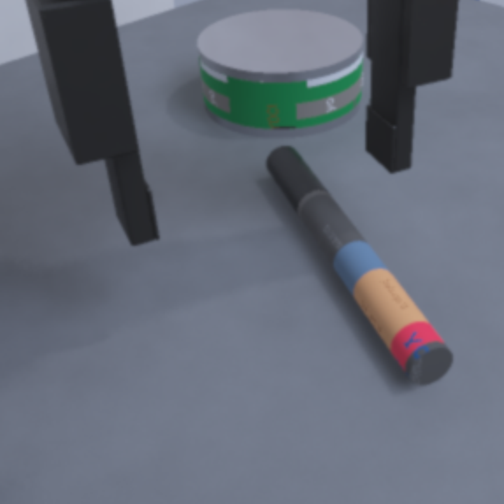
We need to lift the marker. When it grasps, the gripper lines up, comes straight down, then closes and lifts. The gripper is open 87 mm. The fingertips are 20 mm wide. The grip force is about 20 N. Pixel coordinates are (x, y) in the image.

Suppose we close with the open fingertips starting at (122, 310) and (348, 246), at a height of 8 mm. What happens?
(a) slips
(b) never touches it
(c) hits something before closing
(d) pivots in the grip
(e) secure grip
c
